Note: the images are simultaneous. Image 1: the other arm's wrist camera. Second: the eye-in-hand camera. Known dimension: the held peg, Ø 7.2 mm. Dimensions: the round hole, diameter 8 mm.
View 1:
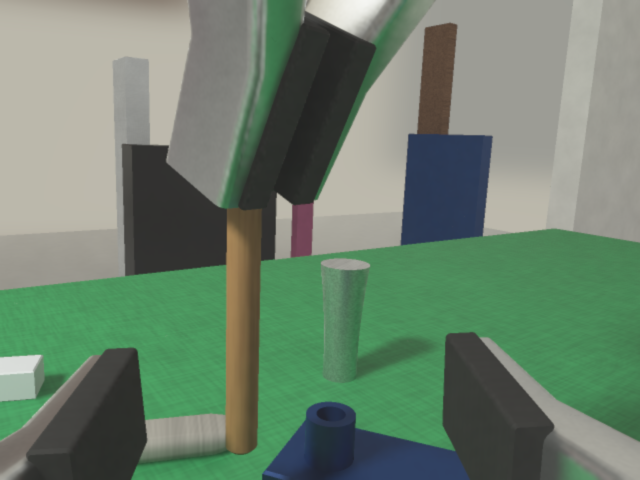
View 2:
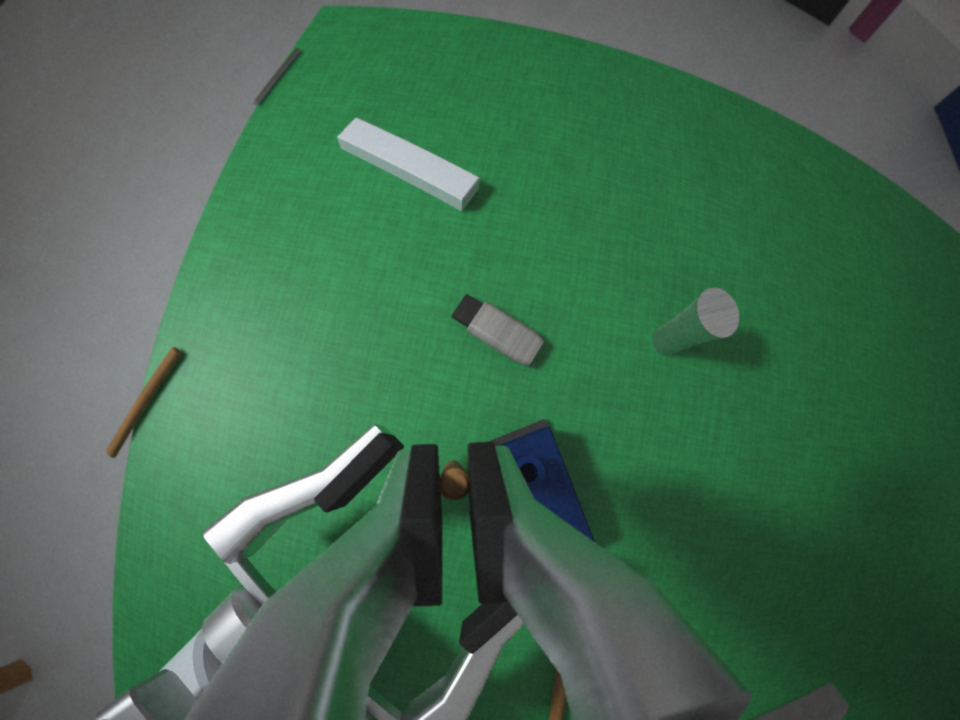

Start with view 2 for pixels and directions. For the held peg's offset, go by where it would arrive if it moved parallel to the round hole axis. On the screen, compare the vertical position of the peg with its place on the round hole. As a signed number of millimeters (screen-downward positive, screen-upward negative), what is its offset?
-1.6 mm
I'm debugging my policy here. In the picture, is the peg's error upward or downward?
Upward
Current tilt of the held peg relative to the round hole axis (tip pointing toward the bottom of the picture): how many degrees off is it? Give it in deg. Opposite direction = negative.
0
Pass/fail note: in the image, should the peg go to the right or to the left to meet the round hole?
To the right
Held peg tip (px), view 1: (241, 448)
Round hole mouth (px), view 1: (331, 413)
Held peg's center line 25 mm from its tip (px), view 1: (242, 345)
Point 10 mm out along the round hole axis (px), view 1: (332, 379)
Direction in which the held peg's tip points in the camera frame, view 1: [-0.04, 0.98, 0.18]
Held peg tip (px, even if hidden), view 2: (453, 469)
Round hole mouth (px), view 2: (528, 472)
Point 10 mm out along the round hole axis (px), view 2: (532, 474)
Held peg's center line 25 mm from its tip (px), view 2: (453, 472)
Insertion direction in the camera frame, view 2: [-0.05, 0.19, 0.98]
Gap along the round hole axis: 2.1 mm
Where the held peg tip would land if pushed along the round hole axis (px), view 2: (453, 469)
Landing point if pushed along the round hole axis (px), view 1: (241, 456)
